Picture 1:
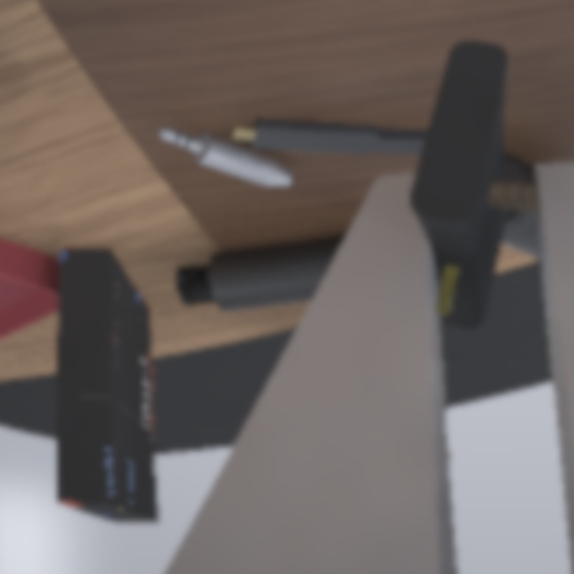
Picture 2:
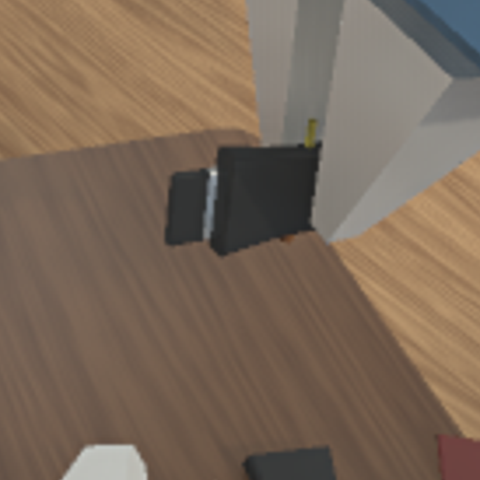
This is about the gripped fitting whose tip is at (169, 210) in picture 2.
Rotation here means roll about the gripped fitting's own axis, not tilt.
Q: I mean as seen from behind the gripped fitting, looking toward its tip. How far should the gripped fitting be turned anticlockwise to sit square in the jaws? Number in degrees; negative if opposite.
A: +15

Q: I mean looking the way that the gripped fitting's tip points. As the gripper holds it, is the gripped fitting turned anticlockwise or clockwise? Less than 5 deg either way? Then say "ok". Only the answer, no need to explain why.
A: clockwise

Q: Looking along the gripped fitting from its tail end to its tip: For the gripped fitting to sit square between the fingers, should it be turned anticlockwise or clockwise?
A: anticlockwise

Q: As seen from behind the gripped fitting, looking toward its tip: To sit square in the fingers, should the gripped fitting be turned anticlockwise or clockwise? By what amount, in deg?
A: 15 deg anticlockwise
